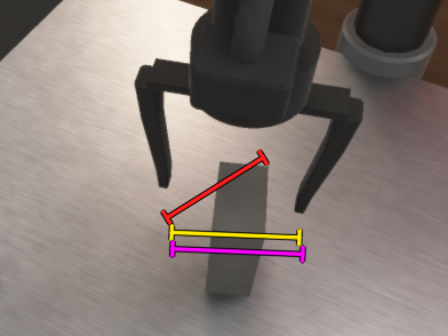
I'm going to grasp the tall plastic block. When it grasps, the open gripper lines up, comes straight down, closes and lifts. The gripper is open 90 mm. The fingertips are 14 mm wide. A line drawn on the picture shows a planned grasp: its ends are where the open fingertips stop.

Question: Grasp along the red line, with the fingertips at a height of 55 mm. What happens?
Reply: It slips out as the fingers close.
